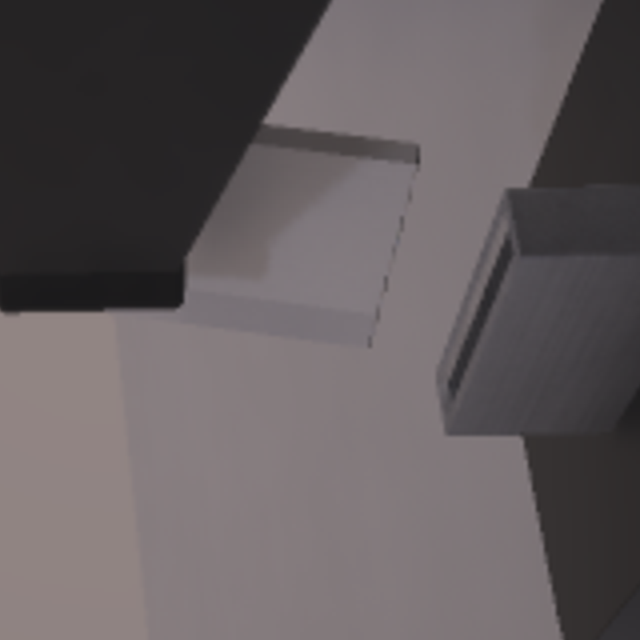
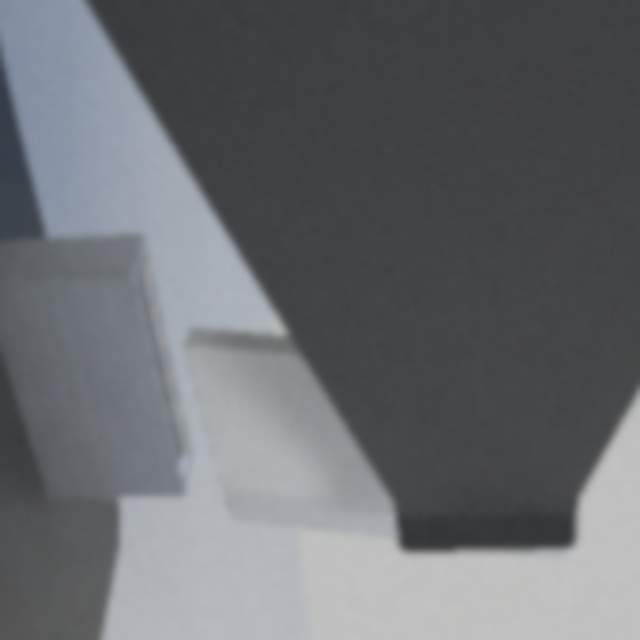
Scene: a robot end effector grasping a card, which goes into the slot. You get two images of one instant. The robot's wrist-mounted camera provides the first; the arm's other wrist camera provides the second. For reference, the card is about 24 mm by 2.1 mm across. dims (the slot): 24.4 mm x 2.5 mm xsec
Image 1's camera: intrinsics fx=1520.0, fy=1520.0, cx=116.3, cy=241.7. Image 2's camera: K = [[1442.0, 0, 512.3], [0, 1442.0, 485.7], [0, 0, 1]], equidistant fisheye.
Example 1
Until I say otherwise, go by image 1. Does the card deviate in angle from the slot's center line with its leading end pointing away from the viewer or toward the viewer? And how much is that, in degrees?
5.3° toward
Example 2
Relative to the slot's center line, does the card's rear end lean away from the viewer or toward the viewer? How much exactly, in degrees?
5.3° away
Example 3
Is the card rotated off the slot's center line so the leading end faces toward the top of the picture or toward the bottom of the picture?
Down
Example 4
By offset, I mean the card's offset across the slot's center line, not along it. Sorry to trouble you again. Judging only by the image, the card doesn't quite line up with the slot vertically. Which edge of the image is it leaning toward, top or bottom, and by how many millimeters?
Top, 5.6 mm
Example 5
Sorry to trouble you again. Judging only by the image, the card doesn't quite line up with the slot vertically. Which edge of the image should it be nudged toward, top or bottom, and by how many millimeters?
Bottom, 5.6 mm
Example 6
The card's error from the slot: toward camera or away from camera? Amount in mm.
Away from camera, 4.3 mm.
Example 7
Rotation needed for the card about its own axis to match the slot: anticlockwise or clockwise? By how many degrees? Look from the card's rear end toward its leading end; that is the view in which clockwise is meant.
4.9° clockwise
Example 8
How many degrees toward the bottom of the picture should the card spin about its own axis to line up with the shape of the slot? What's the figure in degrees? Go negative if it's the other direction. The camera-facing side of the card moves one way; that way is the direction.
+4.9
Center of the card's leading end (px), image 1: [393, 253]
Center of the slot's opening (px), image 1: [473, 323]
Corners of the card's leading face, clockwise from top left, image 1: [420, 143], [419, 165], [369, 348], [371, 329]
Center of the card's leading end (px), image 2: [211, 429]
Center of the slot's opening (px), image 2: [164, 371]
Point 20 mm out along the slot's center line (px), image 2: [379, 364]
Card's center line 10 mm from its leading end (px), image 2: [319, 441]
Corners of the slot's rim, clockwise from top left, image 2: [144, 258], [187, 454], [184, 472], [139, 277]
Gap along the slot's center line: 5.1 mm
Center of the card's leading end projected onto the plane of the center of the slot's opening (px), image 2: [155, 431]
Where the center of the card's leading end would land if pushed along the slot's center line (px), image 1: [457, 252]
